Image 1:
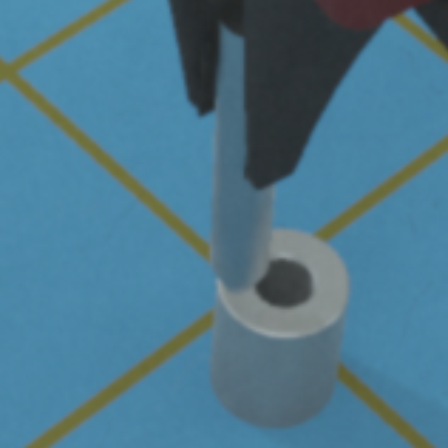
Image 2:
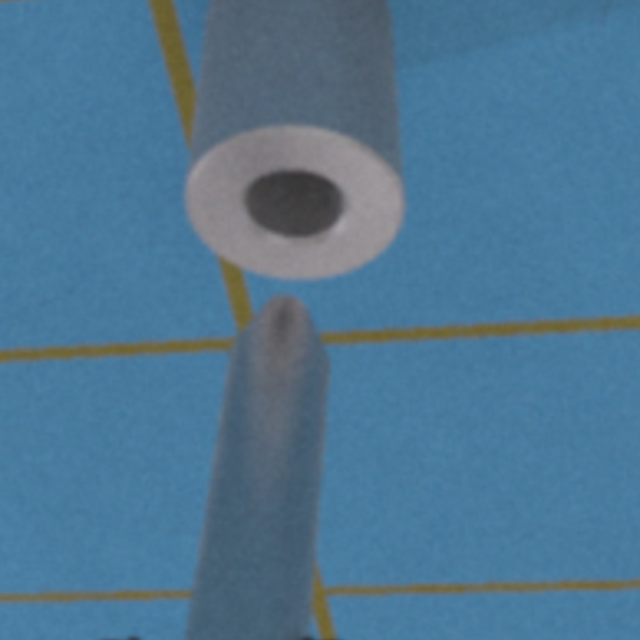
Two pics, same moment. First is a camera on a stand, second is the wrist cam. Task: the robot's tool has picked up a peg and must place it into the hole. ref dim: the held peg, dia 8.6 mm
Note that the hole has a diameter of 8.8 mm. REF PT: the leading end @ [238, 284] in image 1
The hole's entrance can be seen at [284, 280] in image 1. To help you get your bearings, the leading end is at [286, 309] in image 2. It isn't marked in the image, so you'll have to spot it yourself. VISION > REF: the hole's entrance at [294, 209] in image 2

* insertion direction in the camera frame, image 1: [-0.04, 0.66, 0.75]
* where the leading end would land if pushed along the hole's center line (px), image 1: [236, 301]
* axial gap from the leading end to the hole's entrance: 0.0043 m
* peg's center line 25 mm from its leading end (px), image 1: [244, 165]
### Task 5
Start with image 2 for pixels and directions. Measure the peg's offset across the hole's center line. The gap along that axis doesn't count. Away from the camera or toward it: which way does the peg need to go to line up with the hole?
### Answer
toward
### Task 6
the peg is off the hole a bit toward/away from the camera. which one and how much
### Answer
away, 8.0 mm
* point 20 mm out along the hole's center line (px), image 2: [288, 421]
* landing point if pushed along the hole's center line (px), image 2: [287, 269]
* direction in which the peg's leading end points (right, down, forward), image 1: [-0.02, 0.72, 0.70]
